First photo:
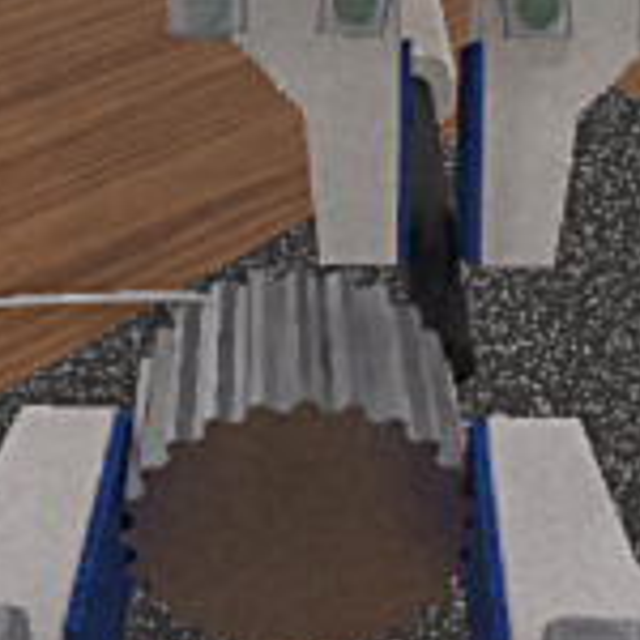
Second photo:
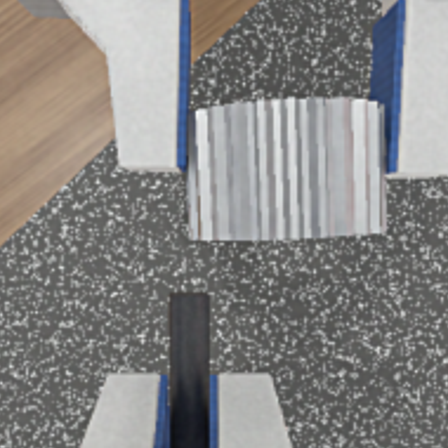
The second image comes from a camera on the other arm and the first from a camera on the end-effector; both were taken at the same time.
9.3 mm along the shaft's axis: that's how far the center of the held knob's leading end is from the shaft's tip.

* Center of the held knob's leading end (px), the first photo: (295, 396)
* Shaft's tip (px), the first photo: (444, 366)
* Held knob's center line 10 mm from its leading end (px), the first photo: (298, 471)
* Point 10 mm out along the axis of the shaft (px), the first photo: (452, 432)
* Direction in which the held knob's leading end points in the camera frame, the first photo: [-0.05, -0.55, 0.83]
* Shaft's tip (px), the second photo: (189, 293)
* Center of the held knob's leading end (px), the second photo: (286, 234)
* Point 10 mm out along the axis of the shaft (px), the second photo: (188, 229)
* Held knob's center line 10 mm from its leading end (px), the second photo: (284, 166)
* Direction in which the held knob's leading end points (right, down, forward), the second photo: [0.04, 0.99, 0.11]
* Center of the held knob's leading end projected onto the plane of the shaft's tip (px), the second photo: (286, 296)
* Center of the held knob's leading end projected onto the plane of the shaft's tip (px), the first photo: (297, 336)
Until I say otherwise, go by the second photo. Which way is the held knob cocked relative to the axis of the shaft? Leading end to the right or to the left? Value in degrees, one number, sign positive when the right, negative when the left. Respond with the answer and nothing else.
2
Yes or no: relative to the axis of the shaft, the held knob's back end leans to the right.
No
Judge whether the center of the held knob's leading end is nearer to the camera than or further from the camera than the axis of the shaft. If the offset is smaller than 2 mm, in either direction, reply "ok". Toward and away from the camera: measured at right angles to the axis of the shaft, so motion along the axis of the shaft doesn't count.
Nearer
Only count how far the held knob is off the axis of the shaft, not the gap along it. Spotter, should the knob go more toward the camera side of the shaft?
No
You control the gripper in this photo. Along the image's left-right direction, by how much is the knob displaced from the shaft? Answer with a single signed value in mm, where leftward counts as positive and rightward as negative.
-14.8 mm
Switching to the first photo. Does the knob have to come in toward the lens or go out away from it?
out
